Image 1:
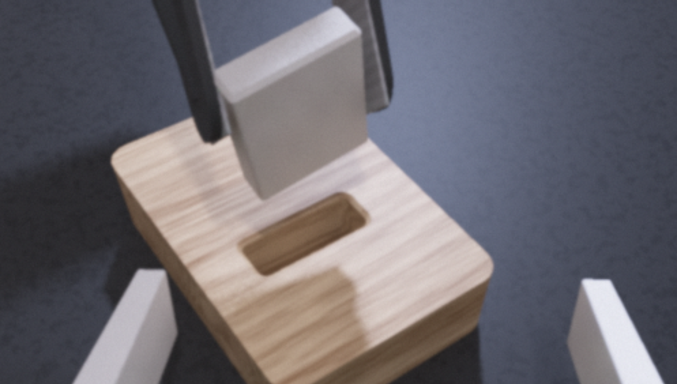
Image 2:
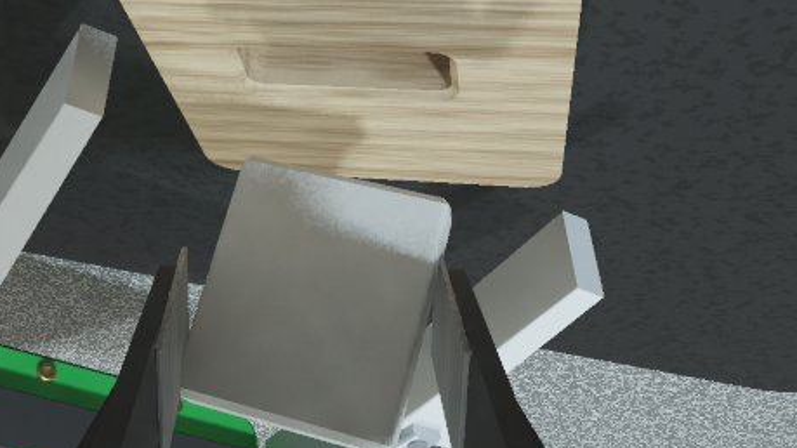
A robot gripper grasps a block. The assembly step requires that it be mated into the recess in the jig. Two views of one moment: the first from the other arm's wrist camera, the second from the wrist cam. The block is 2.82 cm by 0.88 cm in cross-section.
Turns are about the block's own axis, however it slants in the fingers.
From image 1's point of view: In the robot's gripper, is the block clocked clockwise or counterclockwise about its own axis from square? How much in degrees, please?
counterclockwise, 10 degrees
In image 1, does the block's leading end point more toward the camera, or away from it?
away
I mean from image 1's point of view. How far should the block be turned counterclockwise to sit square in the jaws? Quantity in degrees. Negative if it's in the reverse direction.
-10
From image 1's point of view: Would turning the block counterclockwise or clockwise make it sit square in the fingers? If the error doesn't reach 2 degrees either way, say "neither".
clockwise
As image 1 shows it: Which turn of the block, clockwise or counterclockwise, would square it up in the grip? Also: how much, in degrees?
clockwise, 10 degrees
